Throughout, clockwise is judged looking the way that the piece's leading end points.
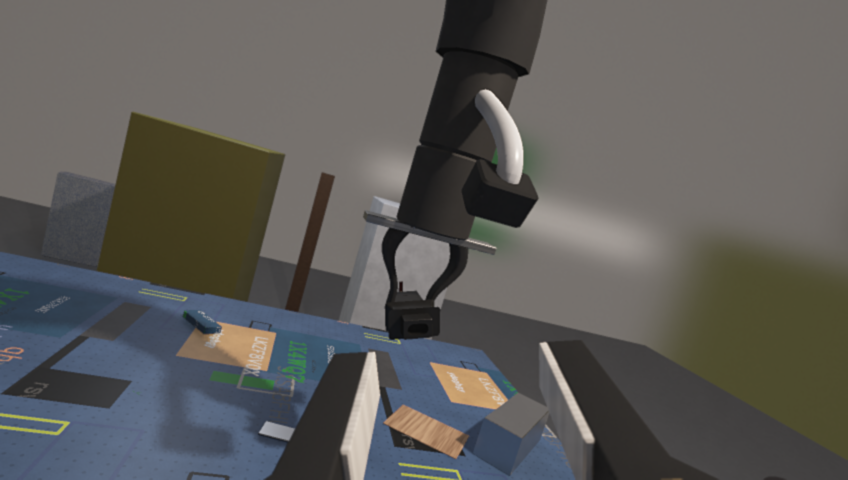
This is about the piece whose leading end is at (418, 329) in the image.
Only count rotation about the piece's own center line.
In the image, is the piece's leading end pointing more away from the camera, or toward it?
Toward

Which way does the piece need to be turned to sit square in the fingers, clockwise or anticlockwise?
Anticlockwise
